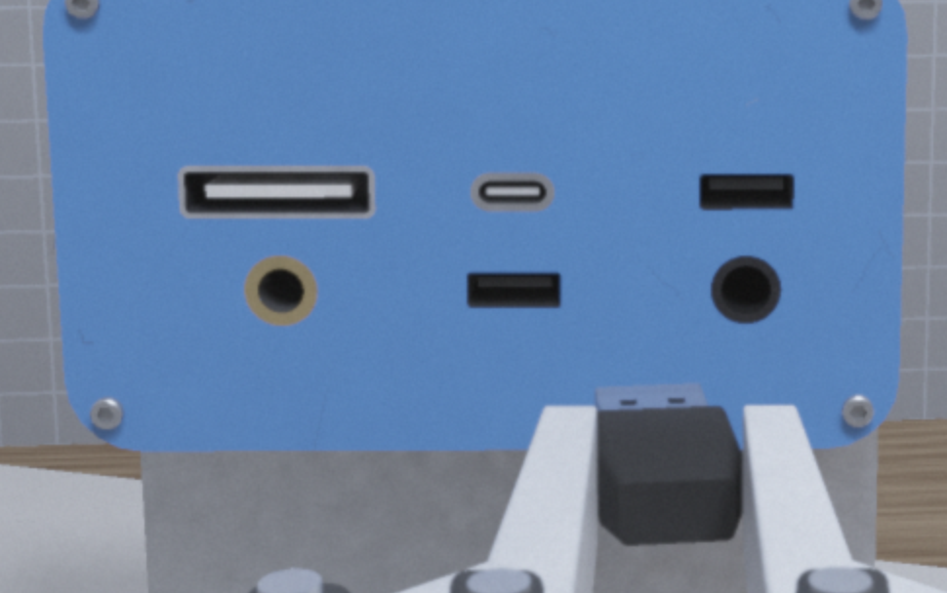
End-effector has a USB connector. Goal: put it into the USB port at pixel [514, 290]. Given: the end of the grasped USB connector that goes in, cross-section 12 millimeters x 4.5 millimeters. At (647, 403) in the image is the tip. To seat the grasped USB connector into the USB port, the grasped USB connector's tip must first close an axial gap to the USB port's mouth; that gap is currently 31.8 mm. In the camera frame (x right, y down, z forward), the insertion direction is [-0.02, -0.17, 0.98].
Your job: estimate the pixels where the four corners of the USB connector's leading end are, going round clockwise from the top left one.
(594, 386), (700, 382), (700, 420), (594, 424)

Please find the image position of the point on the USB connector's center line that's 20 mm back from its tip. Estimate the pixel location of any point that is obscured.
(666, 470)

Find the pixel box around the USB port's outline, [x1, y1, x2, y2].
[466, 272, 561, 308]

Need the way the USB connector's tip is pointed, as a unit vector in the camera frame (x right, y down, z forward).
[-0.12, -0.17, 0.98]

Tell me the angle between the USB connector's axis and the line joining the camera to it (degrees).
21

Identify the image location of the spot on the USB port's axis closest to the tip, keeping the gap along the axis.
(488, 369)

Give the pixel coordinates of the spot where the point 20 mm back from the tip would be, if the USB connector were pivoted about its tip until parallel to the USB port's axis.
(645, 471)

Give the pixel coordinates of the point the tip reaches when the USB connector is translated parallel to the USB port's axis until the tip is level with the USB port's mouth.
(650, 320)

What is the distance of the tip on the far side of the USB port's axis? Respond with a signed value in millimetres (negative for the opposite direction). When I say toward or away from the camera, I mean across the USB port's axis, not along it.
0.9

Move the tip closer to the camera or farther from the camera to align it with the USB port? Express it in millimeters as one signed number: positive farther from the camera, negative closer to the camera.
-0.9

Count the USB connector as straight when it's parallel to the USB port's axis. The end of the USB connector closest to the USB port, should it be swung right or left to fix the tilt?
It should be swung right.

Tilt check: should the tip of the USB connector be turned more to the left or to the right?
right
